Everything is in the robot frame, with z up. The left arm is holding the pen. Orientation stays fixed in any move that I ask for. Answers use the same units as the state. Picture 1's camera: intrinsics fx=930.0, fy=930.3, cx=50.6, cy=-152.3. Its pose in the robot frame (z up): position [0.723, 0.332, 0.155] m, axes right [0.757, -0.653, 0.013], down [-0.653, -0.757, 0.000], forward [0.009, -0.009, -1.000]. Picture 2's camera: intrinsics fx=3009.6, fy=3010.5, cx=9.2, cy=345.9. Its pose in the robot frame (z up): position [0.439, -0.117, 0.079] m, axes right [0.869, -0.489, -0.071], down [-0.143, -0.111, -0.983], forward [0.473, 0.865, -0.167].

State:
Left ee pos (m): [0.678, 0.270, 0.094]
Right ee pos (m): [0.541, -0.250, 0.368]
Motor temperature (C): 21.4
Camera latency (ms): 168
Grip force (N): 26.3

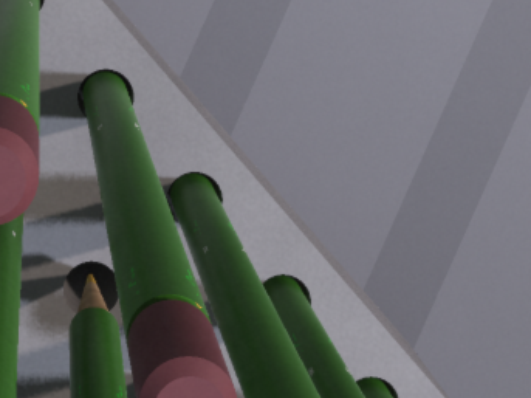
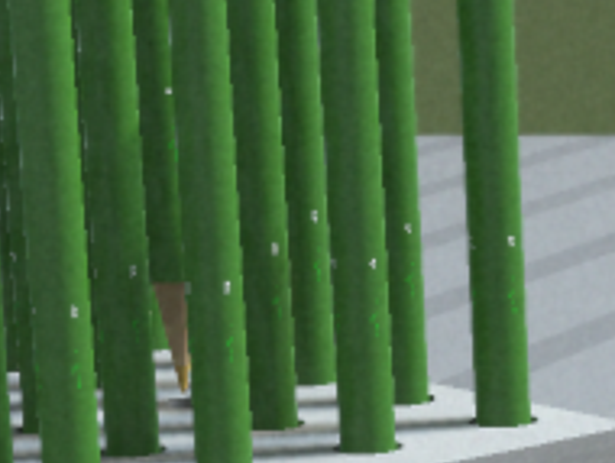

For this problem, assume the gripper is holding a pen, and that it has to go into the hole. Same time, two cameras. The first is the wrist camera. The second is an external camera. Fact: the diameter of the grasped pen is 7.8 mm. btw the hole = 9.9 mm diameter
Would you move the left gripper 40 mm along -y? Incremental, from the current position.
[0.000, -0.040, 0.000]
